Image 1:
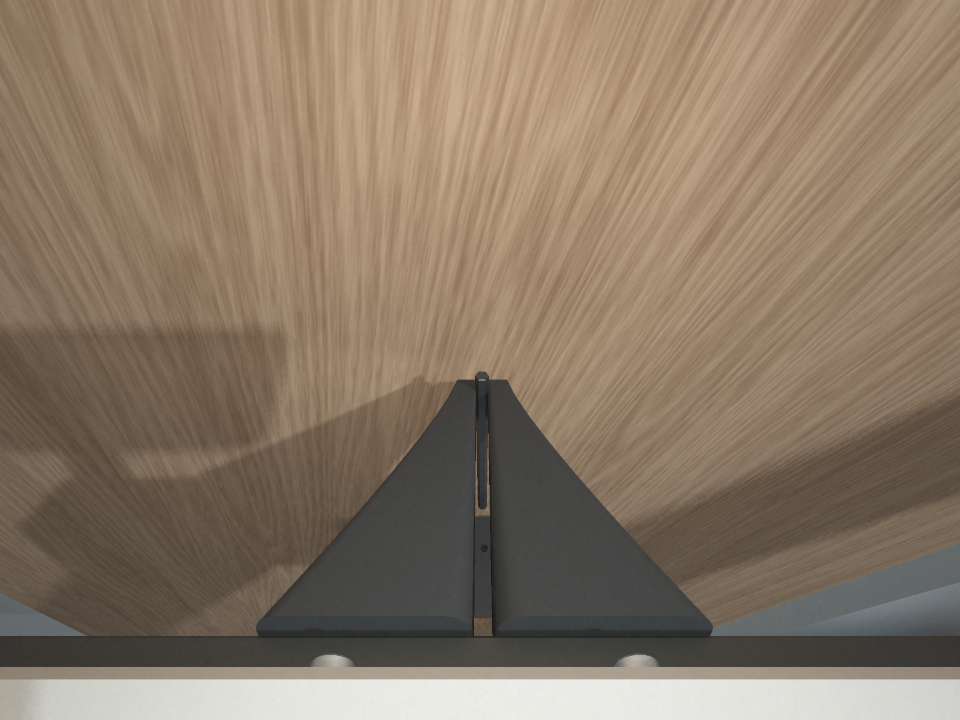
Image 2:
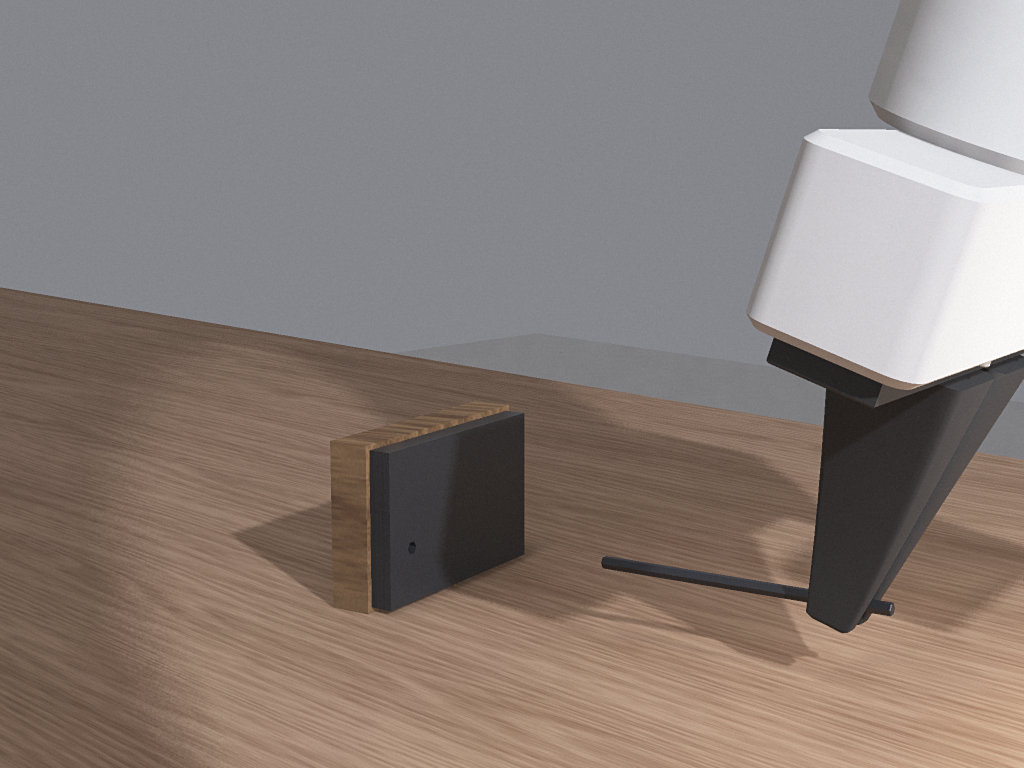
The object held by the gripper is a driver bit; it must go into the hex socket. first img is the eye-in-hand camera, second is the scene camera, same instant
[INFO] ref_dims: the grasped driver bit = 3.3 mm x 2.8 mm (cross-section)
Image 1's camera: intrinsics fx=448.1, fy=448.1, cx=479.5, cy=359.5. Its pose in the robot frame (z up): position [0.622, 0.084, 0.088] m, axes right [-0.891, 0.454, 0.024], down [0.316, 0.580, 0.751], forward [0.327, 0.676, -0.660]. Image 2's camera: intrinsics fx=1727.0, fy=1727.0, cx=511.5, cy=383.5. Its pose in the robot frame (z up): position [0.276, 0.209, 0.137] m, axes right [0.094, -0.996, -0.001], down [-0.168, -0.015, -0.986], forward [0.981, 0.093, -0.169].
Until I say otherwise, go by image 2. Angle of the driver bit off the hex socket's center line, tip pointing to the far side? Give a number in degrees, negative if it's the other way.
0

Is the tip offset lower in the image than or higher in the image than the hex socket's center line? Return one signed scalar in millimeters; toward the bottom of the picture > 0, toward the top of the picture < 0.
-4.6

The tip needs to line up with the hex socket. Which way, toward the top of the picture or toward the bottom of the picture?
down

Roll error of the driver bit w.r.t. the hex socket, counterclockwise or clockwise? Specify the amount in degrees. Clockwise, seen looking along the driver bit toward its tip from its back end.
Unclear from this view: somewhere between 6° clockwise and 27° counterclockwise. I'd look again from closer, or from another side.
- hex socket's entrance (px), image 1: (484, 548)
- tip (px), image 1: (482, 506)
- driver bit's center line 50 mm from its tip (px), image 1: (482, 431)
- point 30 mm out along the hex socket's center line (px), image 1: (484, 523)
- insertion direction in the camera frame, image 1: [0.00, 0.66, 0.75]
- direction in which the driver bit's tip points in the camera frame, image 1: [0.01, 0.66, 0.75]
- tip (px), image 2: (603, 562)
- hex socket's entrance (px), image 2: (412, 548)
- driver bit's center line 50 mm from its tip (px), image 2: (791, 593)
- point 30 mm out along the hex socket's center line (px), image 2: (507, 564)
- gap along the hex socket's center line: 57.6 mm
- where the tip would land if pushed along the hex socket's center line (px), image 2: (414, 530)
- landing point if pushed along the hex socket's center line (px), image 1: (481, 558)

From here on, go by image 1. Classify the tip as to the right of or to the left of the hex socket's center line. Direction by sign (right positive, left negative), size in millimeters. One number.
-1.0

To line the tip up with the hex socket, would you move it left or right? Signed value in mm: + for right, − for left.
1.0
